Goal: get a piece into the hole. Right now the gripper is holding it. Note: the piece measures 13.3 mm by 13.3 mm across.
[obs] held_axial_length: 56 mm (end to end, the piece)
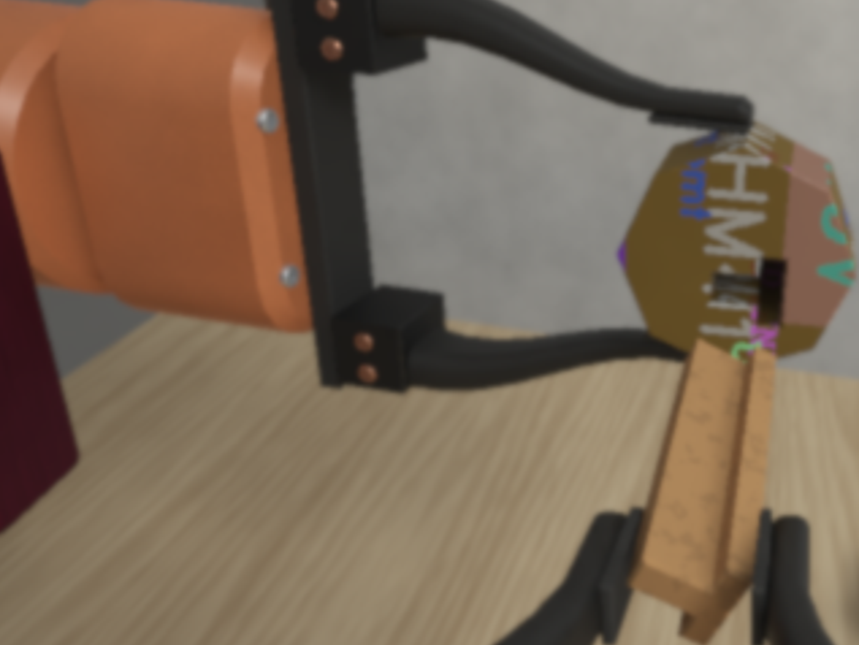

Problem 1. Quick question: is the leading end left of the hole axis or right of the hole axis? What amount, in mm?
Left, 1.1 mm
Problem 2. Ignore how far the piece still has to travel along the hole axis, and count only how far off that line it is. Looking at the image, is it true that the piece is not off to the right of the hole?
Yes
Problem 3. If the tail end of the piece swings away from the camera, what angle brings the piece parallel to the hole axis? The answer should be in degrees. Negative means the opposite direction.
-2
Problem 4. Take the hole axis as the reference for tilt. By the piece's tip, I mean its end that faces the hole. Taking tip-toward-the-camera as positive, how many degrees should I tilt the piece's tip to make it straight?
-2 degrees
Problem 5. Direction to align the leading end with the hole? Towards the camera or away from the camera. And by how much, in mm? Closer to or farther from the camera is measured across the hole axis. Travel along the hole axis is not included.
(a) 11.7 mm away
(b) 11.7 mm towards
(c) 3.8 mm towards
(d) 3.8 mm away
c
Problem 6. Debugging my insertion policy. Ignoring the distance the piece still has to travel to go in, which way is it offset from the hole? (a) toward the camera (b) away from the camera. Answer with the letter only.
b
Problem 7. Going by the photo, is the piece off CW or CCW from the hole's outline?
It's off 25° CW.
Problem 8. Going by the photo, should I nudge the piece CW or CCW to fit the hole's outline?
Nudge it 25° CCW.
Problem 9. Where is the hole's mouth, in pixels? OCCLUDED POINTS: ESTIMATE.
[746, 291]
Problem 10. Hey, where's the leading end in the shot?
[724, 365]
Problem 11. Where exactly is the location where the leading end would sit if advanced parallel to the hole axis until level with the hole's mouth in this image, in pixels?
[737, 307]
